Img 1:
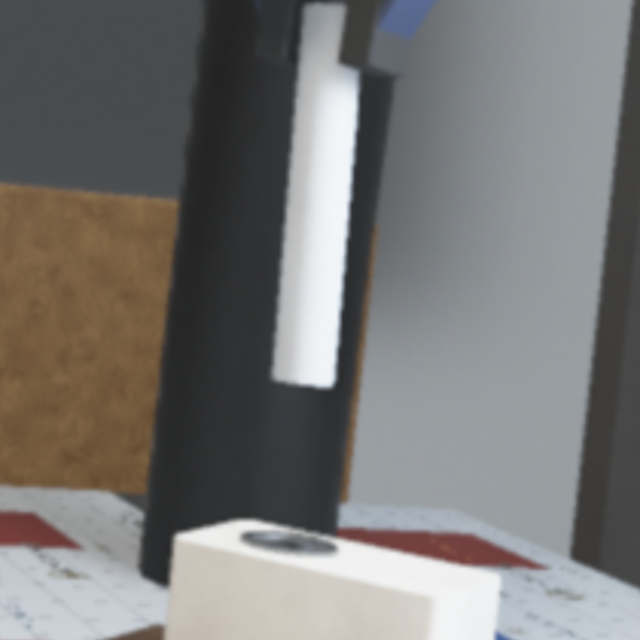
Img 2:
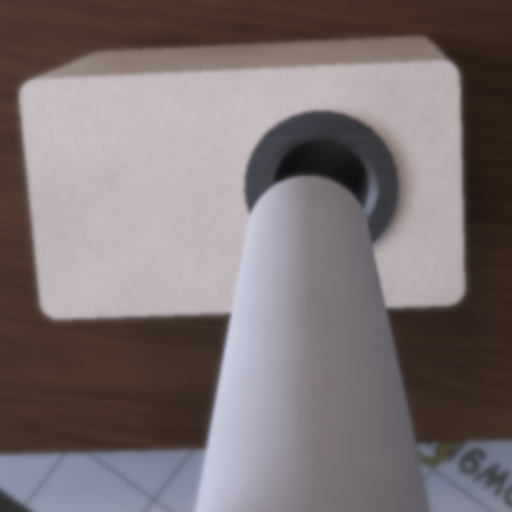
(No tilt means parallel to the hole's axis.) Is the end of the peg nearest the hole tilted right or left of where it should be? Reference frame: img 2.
left

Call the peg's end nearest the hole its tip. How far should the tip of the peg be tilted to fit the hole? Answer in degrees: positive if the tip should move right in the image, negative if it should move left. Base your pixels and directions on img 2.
+2.2°

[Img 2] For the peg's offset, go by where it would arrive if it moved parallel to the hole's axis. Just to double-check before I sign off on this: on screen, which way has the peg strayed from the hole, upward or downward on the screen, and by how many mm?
Upward, 3.6 mm

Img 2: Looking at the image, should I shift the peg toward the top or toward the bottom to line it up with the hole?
Shift it toward the bottom of the image.

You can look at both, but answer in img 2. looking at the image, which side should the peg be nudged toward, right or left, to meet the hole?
right
